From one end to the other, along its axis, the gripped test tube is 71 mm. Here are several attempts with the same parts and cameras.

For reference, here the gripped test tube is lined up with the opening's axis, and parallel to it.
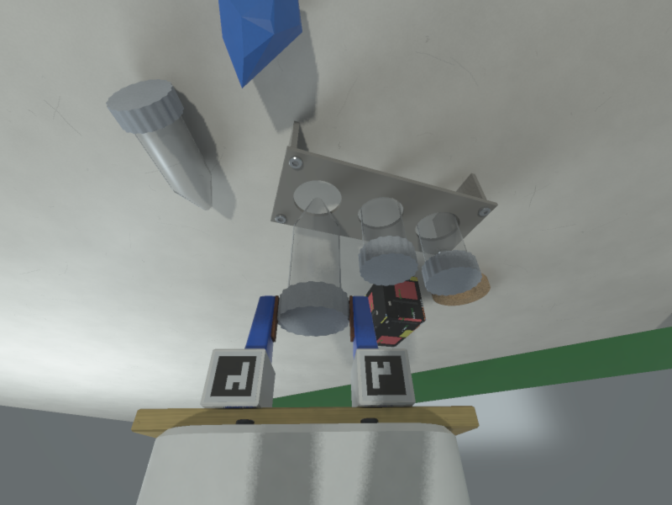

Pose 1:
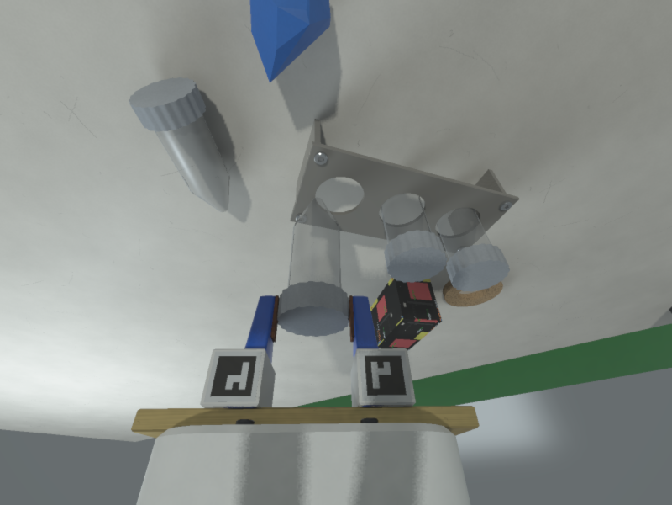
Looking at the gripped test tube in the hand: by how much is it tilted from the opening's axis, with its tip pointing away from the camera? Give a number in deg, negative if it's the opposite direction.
-2
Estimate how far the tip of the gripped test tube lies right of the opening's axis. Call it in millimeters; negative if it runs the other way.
-12.2
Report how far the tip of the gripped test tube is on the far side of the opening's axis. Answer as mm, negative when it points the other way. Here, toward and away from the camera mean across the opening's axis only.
2.1

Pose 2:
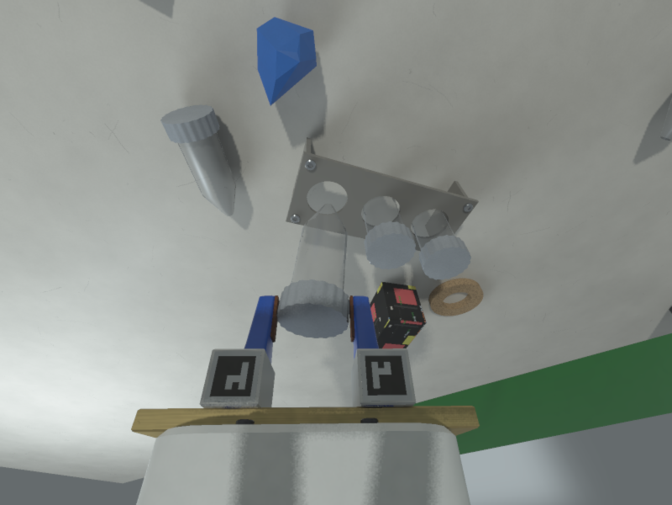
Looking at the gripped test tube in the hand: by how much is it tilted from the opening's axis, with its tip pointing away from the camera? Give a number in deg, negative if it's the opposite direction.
-5
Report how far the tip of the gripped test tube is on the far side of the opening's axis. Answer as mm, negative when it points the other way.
-12.8
